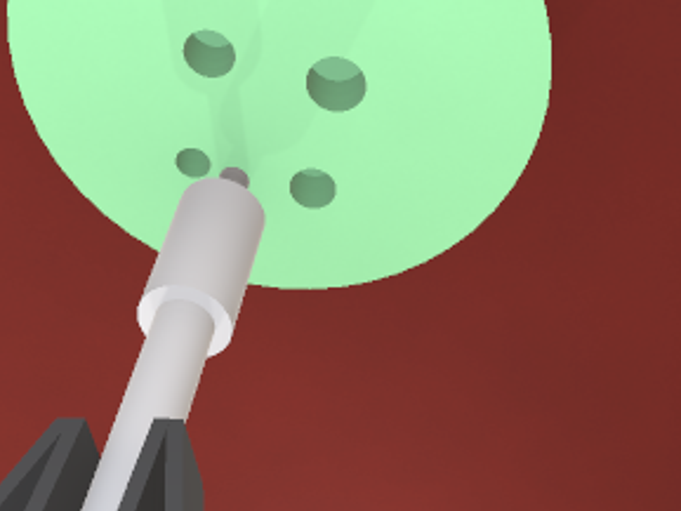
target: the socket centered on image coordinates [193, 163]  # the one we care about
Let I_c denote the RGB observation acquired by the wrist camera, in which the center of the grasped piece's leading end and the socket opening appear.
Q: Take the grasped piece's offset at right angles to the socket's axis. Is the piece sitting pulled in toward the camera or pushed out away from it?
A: Pushed out away from the camera, 1.0 mm.
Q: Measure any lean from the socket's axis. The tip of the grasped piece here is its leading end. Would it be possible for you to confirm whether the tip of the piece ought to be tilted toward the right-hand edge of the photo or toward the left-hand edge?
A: It ought to be tilted toward the left-hand edge.
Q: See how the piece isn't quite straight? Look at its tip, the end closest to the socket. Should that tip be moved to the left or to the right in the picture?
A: Left
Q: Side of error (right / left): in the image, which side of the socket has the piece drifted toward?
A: Right
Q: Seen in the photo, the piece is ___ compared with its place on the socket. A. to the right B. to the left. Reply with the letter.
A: A
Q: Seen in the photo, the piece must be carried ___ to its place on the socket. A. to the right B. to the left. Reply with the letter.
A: B
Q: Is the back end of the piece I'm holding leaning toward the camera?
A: No.
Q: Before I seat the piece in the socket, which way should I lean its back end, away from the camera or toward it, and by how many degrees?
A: Toward the camera, by 3 degrees.
